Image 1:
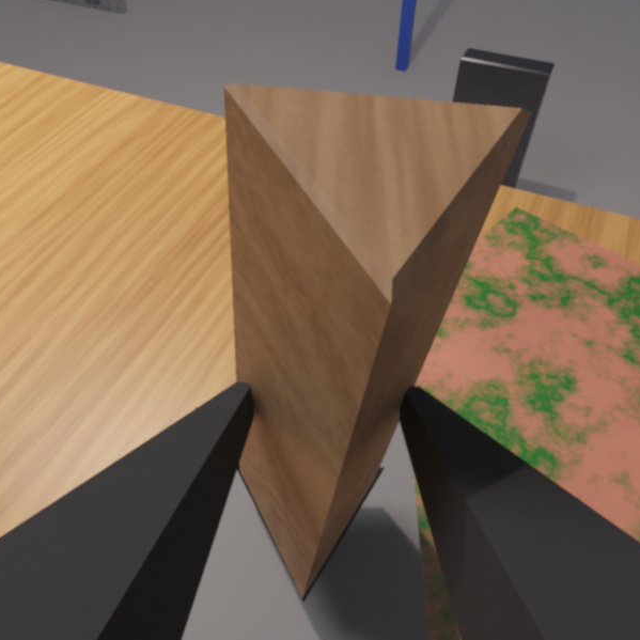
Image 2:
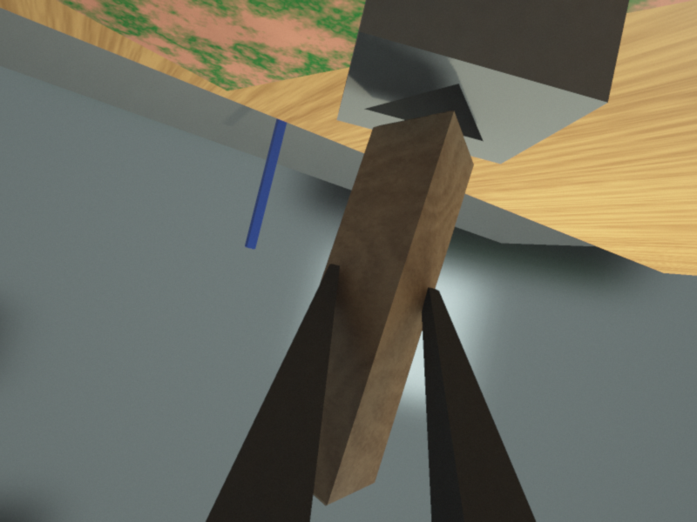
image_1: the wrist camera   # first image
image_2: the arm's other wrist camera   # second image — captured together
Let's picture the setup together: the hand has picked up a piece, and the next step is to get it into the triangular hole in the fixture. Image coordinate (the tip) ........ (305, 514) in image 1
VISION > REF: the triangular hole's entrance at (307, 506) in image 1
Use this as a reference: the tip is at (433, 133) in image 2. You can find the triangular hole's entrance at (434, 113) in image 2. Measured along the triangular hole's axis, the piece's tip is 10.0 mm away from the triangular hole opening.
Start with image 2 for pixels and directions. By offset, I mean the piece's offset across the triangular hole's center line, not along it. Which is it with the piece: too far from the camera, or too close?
Too close to the camera, 7 mm.
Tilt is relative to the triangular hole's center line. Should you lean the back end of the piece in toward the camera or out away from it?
away
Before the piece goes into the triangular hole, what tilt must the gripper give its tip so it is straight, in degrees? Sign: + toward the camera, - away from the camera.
+4°
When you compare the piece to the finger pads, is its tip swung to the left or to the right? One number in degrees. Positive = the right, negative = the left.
5
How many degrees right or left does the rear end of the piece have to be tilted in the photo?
5° right.
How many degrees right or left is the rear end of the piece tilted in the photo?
5° left.
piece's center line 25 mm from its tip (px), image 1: (312, 482)
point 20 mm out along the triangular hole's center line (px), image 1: (306, 479)
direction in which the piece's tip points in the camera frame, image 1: [-0.06, 0.58, 0.81]
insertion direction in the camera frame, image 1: [0.03, 0.62, 0.79]
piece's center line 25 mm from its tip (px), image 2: (413, 194)
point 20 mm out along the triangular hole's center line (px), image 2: (422, 162)
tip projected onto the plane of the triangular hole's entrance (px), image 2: (439, 107)
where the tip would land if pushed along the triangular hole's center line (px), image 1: (305, 526)
